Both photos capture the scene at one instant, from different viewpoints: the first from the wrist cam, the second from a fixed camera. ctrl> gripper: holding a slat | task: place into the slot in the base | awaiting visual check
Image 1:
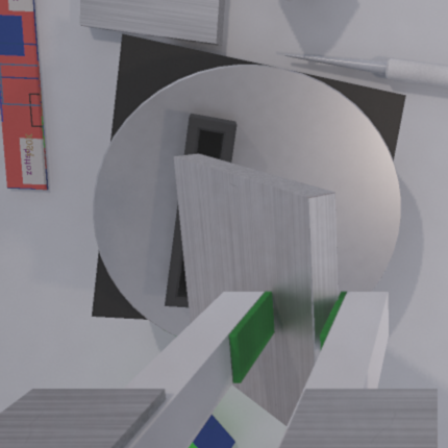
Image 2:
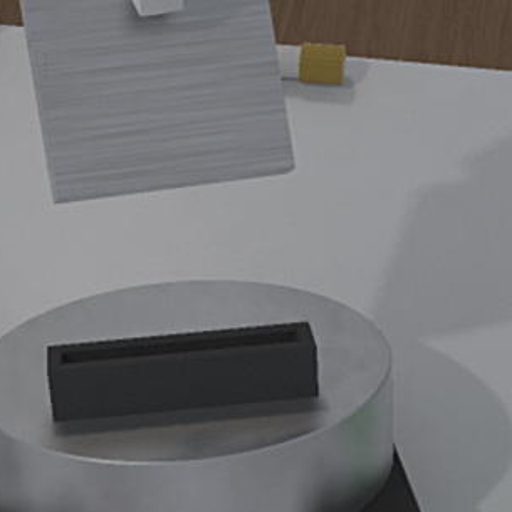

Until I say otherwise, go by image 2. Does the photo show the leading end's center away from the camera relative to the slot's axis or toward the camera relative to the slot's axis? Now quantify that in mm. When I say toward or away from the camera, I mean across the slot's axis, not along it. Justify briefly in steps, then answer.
Image 2: leading end at (175, 186), slot at (180, 345)
Image 1: leading end at (195, 257), slot at (200, 217)
Let g be the gap along the axis, d the offset away from image 2's camera, and s the offset to the right in image 2
s ≈ 1.9 mm
In image 2 it looks 36.2 mm out along the axis: 0.91 g + 0.42 d = 36.2
In image 1 it looks 0.1 mm across the axis (right is positive): 1.0 d - 0.05 s = 0.1
Solving: g = 39.7 mm, d = 0.2 mm
Answer: away, 0.2 mm
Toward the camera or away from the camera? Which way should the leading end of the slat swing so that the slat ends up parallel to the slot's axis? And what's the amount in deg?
away, 27°
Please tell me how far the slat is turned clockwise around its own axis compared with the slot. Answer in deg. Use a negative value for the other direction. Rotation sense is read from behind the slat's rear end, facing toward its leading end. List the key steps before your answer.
Across its leading end, its midline runs from (55, 202) to (291, 171)
Matched to the slot, that would run from (54, 206) to (296, 167)
So it's rolled about 12° counterclockwise
Answer: -12
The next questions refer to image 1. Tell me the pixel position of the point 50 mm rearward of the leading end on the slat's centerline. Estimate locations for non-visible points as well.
(301, 313)
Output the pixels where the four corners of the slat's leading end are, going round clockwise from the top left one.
(173, 156), (198, 153), (215, 347), (193, 355)
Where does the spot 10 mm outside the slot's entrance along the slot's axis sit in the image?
(199, 224)
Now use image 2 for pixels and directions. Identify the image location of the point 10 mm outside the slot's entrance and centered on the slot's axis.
(177, 306)
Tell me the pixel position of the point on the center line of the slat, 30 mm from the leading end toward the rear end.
(154, 56)
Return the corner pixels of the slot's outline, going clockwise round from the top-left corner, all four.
(61, 349), (295, 327), (299, 340), (61, 362)
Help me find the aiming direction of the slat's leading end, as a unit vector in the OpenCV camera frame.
[0.16, 0.99, 0.03]
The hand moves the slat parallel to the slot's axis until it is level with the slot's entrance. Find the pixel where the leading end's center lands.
(188, 344)
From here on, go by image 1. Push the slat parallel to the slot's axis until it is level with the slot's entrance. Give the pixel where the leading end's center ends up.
(199, 222)
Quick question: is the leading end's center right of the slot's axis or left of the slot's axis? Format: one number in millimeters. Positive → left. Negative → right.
0.3
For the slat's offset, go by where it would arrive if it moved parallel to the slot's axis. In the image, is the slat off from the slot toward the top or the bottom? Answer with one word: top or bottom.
bottom
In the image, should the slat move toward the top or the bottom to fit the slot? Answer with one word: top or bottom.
top
